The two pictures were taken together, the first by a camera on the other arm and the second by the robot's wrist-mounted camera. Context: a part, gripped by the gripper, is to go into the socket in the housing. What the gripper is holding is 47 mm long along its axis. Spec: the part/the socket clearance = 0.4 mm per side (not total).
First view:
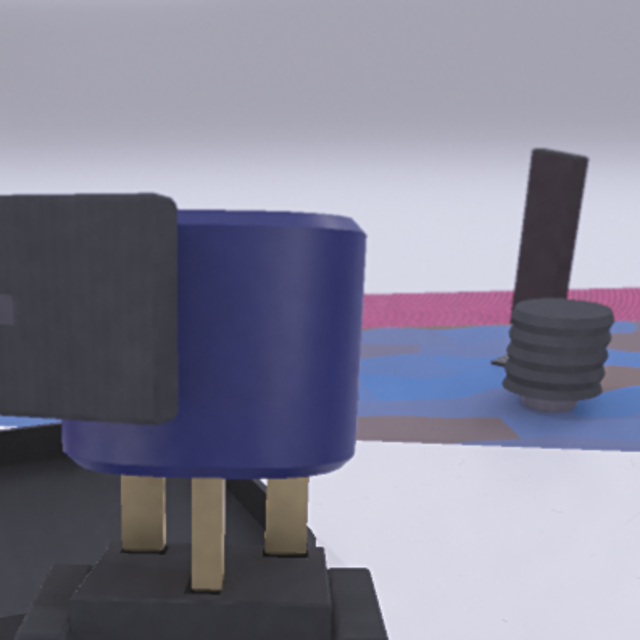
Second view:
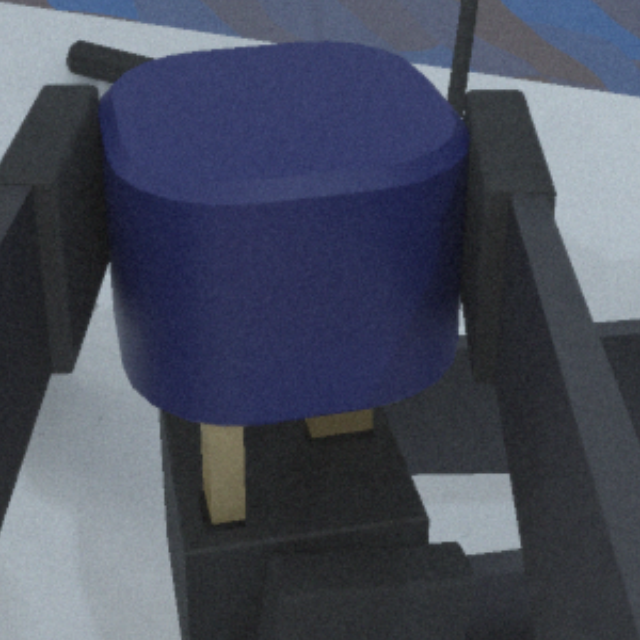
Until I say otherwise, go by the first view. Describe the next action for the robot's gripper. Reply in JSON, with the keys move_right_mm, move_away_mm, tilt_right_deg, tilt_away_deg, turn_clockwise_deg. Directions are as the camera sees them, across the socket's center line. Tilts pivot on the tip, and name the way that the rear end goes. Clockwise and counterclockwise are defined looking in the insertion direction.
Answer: {"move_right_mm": -0.3, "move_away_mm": 0.1, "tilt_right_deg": 0, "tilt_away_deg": 0, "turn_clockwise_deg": 2}
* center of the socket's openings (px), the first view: (209, 568)
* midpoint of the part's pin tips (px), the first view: (211, 567)
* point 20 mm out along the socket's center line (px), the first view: (209, 432)
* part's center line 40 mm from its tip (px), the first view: (213, 280)
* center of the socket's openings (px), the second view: (281, 437)
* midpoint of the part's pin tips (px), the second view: (281, 435)
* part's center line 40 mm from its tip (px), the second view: (279, 160)
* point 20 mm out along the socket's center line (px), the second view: (280, 308)
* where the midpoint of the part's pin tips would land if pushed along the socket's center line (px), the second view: (281, 436)
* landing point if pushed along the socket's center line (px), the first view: (211, 569)
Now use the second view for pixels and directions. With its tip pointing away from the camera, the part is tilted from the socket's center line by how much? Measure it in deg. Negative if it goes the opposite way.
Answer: 0
